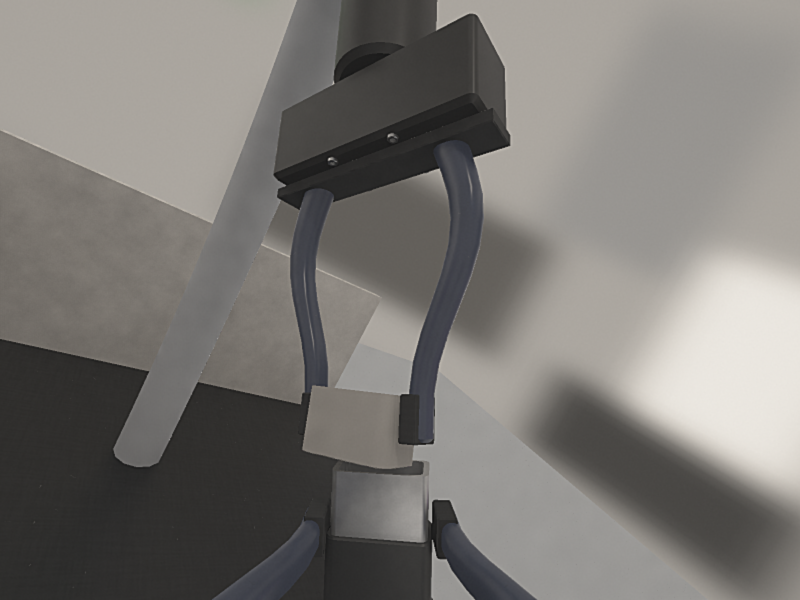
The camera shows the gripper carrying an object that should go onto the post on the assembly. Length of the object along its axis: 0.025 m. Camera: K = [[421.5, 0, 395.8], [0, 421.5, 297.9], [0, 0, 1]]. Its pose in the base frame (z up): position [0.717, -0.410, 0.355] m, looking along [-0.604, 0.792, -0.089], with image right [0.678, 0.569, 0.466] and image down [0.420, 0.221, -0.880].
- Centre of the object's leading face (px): (355, 457)
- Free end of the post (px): (382, 465)
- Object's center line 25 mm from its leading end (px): (364, 392)
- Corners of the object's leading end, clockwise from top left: (296, 449), (335, 447), (417, 465), (381, 470)
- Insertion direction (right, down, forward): [-0.03, 1.00, -0.06]
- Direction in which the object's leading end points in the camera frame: [-0.11, 0.97, -0.22]
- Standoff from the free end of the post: 2.7 mm
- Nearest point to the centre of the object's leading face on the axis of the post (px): (382, 458)
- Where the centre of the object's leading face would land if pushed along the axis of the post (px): (355, 464)
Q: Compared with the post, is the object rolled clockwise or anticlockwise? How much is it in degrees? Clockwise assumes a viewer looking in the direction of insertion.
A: Clockwise, 29 degrees
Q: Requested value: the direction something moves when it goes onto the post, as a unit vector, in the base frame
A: [0.44, 0.16, -0.89]
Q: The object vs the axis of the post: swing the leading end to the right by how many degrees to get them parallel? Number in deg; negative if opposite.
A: 6
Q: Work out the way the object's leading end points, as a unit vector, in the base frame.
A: [0.46, -0.03, -0.88]
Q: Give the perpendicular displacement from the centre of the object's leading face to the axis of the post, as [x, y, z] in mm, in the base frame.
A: [7.5, 5.5, 4.7]
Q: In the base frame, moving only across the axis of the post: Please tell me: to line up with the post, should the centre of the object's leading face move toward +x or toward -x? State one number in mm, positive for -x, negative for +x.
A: -7.5
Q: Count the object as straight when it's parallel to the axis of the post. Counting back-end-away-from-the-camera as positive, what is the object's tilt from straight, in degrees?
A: 9 degrees
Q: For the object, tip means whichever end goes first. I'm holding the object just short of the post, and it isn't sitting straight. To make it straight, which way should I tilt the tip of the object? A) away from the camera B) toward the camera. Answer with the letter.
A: A
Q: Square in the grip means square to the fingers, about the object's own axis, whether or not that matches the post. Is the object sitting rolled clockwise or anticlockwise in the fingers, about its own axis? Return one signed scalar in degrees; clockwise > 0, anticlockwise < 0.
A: -1
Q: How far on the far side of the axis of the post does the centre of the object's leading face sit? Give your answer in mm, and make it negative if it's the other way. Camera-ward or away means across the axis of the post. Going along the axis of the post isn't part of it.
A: 1.2
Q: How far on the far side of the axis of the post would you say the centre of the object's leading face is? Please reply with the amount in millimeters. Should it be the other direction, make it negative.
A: 1.2
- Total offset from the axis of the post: 10.5 mm
